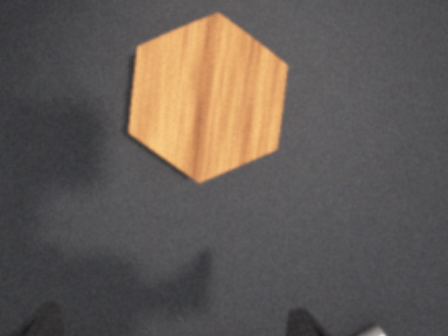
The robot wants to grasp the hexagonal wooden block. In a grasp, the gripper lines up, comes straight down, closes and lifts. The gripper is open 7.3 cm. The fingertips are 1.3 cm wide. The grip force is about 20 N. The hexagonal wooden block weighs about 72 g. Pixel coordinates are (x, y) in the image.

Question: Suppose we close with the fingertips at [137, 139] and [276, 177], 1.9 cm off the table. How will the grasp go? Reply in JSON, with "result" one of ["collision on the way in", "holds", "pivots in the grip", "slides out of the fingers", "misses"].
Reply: {"result": "collision on the way in"}
